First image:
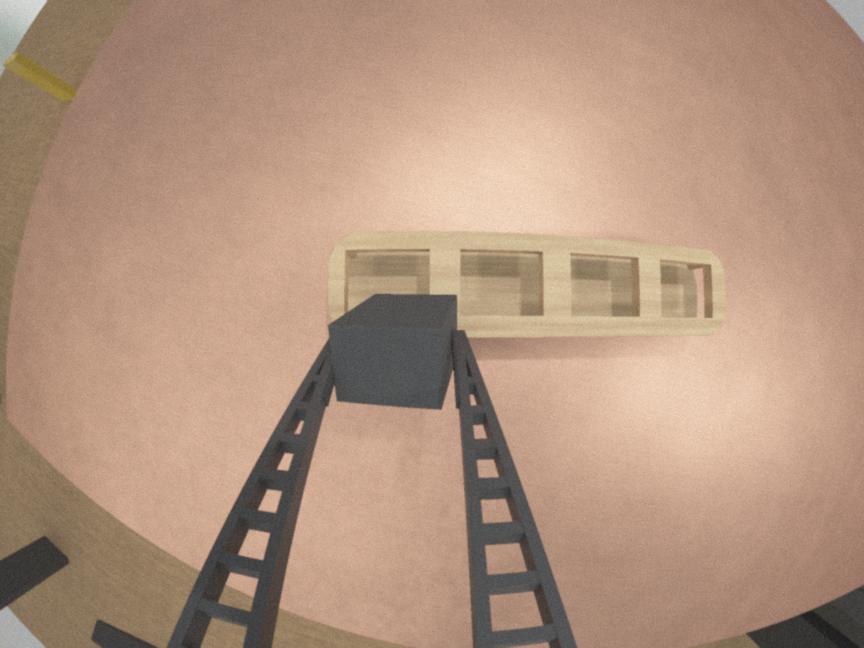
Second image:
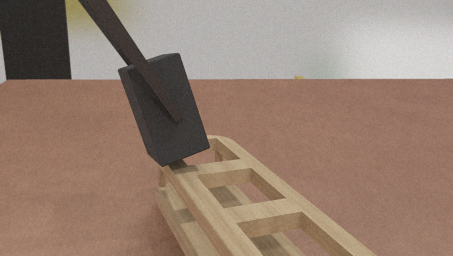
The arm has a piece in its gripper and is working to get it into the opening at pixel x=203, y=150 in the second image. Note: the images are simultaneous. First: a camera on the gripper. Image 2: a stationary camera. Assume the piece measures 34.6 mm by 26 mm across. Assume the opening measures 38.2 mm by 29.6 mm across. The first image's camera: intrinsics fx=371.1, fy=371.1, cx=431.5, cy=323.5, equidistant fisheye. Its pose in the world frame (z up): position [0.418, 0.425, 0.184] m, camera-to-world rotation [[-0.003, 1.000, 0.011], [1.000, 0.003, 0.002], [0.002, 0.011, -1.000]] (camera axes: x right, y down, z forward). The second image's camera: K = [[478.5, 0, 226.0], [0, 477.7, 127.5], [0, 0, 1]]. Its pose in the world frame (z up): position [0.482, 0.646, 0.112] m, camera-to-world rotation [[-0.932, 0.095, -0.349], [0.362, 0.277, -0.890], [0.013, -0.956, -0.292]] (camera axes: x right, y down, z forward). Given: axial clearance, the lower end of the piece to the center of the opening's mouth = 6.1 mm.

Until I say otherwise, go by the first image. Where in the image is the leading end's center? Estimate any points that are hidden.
x=416, y=323
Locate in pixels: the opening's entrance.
x=386, y=281
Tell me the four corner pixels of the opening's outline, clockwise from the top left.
x=345, y=249, x=429, y=248, x=429, y=315, x=344, y=315
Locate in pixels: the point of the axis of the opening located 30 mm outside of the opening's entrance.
x=376, y=273
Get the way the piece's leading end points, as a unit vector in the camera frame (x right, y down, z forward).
[0.16, -0.27, 0.95]
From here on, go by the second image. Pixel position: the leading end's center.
x=177, y=152
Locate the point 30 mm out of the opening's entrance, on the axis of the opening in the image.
x=203, y=98
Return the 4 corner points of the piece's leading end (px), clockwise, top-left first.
x=149, y=155, x=190, y=139, x=208, y=148, x=162, y=167
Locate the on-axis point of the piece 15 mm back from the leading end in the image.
x=168, y=125
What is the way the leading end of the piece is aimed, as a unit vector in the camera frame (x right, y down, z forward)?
[0.29, 0.93, 0.23]
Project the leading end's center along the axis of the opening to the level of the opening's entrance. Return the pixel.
x=178, y=162
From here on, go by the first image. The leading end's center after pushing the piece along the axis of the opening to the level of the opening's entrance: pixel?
x=417, y=323
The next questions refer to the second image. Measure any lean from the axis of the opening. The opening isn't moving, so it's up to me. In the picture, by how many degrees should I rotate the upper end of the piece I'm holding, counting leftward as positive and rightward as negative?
-17°
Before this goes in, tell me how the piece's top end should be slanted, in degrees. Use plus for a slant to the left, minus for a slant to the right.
-17°
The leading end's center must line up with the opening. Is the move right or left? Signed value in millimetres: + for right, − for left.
+13.7
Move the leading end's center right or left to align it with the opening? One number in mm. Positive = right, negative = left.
+13.7
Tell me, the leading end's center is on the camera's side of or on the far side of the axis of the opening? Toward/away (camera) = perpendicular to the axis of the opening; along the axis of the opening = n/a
Camera's side
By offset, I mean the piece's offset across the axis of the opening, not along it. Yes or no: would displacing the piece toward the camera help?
No
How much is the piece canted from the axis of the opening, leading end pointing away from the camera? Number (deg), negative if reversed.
-5
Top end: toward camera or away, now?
away
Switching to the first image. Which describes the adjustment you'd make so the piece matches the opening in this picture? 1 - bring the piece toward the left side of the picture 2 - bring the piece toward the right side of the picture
1
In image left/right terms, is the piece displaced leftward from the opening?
No
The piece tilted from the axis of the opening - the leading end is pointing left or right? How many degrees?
9 deg right
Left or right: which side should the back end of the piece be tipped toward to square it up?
Right
